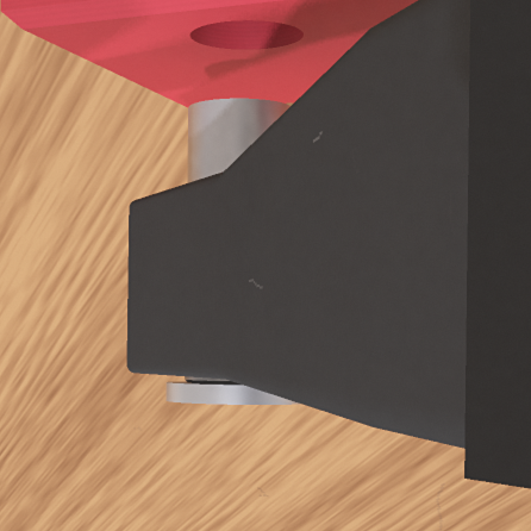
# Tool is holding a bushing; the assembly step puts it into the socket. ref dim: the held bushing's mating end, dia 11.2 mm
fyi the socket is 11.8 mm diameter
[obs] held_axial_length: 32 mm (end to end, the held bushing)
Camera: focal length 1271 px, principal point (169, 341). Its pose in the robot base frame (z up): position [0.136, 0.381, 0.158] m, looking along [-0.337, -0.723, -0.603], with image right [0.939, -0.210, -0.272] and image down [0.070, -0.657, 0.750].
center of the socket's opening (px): (246, 35)
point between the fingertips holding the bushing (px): (225, 289)
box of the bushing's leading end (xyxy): [188, 98, 291, 118]
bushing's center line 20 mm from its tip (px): (237, 293)
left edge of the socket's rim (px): (190, 35)
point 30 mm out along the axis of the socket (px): (243, 324)
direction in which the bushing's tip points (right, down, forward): [0.01, -1.00, 0.01]
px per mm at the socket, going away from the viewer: 2.5
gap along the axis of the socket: 7 mm
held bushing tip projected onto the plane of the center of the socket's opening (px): (240, 48)
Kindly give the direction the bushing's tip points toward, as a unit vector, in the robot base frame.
[-0.06, 0.65, -0.76]
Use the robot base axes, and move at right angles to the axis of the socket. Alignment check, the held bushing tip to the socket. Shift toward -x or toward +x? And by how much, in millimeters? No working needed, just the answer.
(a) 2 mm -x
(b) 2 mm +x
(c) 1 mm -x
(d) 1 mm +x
b
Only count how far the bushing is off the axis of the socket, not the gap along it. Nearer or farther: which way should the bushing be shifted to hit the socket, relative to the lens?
Nearer
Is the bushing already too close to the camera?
No
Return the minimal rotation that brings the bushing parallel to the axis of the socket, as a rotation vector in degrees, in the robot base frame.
[0, 0, 0]
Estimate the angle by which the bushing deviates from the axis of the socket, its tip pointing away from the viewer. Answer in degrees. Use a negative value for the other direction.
-1
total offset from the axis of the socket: 6 mm
